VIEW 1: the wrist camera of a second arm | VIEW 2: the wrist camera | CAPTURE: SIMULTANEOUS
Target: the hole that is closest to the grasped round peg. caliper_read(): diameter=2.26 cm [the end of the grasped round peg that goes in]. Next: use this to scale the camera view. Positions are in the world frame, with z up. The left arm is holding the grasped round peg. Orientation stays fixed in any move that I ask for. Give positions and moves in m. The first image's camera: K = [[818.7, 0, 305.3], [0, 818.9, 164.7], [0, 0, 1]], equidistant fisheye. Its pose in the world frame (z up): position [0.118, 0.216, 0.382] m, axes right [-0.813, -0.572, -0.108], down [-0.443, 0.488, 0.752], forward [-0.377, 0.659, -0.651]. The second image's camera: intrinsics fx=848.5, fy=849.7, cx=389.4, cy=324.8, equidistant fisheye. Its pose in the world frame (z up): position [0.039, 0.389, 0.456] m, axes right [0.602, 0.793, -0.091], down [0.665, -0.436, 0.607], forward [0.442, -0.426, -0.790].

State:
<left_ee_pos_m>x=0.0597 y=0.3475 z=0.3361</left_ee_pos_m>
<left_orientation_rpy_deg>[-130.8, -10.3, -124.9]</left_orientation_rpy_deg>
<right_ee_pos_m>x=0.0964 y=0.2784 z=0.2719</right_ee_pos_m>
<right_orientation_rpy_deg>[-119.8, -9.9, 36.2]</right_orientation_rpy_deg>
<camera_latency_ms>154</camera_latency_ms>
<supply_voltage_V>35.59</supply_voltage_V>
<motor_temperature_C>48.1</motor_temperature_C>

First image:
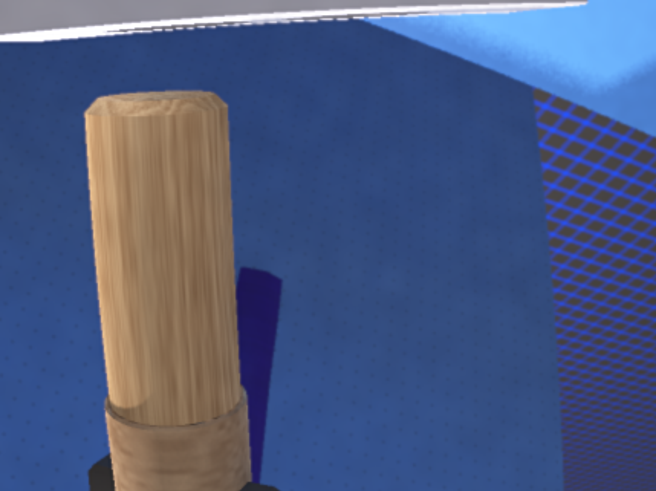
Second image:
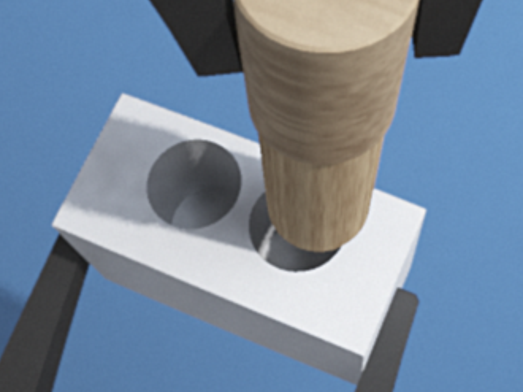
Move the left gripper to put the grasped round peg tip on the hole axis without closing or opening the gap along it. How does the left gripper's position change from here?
x=-0.0027 y=-0.0042 z=0.0013
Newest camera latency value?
154 ms
